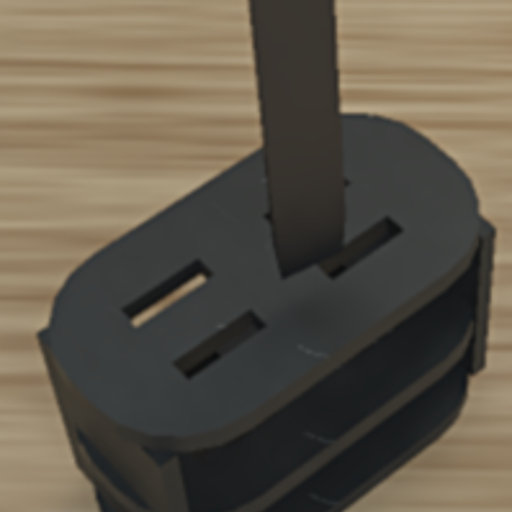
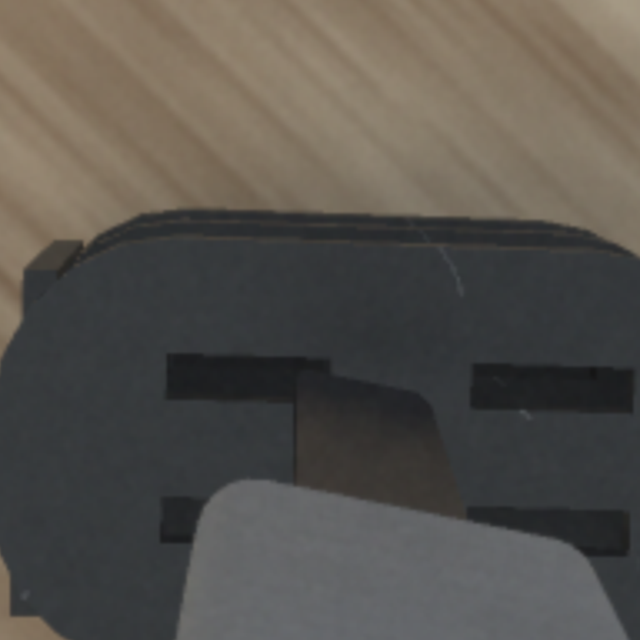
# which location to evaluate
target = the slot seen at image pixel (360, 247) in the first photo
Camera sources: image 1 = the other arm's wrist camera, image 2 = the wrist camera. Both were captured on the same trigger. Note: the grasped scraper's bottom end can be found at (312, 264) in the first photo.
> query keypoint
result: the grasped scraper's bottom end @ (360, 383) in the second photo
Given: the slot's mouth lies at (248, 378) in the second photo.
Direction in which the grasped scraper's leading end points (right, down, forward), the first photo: [0.01, 0.63, 0.78]
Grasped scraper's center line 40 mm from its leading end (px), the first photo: (297, 64)

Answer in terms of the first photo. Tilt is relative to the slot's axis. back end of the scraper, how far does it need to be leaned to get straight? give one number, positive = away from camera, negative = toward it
-2°

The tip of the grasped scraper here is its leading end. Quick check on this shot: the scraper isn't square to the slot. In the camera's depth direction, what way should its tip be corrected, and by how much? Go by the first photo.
Away from the camera, 2°
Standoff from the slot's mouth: 4 mm
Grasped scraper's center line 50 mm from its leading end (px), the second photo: (379, 502)

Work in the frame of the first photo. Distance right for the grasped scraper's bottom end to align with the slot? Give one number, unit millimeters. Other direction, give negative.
7

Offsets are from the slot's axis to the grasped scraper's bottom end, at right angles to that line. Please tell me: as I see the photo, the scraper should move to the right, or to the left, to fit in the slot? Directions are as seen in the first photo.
To the right

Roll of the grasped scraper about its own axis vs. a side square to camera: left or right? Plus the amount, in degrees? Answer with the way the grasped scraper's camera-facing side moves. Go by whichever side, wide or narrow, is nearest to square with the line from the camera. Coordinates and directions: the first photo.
Right, 27°
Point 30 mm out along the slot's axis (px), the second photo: (250, 426)

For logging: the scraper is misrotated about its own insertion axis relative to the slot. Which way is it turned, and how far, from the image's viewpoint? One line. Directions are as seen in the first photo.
clockwise 10 degrees

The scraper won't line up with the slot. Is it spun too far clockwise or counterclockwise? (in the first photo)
It's spun 10° too far clockwise.
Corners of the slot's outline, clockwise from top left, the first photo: (315, 264), (387, 215), (405, 230), (332, 280)
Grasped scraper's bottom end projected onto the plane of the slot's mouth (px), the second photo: (358, 377)

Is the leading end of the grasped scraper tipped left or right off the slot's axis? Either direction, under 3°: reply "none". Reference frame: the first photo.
none
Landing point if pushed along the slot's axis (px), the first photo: (313, 282)

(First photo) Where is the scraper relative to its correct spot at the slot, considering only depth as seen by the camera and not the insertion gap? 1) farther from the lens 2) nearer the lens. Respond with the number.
2
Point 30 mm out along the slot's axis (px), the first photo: (356, 111)
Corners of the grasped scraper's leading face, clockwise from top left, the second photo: (303, 368), (419, 392), (417, 398), (301, 374)
